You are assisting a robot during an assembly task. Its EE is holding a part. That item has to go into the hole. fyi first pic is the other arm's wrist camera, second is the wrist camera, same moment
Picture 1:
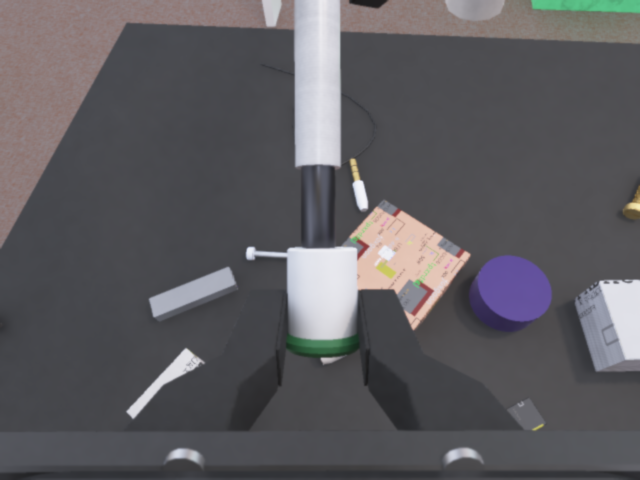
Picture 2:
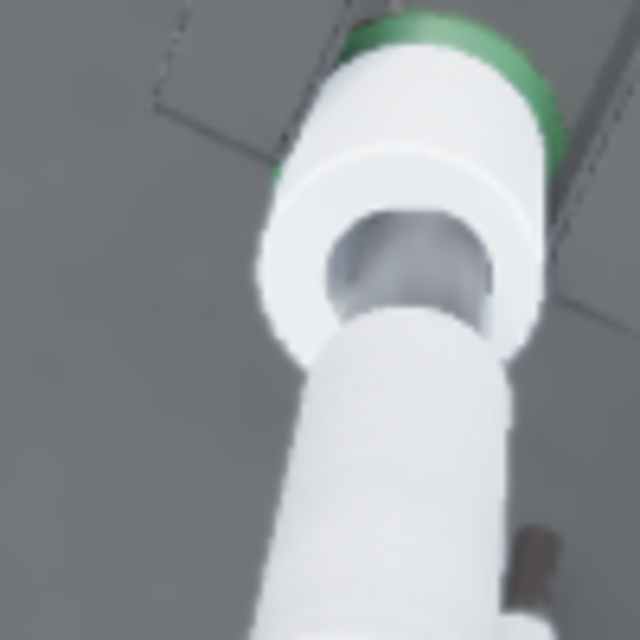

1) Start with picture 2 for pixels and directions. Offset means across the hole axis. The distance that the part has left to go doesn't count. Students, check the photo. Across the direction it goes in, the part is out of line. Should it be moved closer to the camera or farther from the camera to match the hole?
Farther
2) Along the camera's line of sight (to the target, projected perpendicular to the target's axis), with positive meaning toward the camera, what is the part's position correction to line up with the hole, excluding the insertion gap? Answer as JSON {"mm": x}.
{"mm": -0.9}
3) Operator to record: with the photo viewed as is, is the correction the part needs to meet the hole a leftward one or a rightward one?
Leftward
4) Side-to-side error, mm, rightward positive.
1.3 mm
